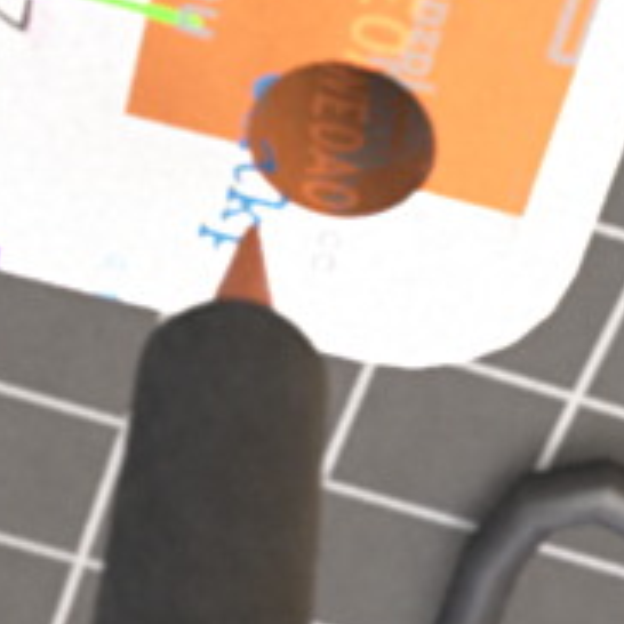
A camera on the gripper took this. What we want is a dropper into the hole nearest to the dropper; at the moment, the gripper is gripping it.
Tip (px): (252, 232)
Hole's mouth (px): (341, 142)
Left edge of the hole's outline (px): (246, 126)
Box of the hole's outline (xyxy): [245, 60, 436, 220]
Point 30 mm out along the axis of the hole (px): (292, 530)
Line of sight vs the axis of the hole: 37 degrees
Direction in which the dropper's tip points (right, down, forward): [-0.02, -0.64, 0.77]
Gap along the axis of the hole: 5 mm
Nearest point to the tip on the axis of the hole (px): (334, 198)
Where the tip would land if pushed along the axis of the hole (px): (260, 176)
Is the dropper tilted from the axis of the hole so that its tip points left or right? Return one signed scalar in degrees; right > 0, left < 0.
-1
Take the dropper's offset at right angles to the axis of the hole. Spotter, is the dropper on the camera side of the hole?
No
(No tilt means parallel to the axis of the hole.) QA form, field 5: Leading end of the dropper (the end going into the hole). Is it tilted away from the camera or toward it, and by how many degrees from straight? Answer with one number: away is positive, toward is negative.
13°
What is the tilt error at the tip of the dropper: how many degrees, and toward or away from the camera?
13° away from the camera
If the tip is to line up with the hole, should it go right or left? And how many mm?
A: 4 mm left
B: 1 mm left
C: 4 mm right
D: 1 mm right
C
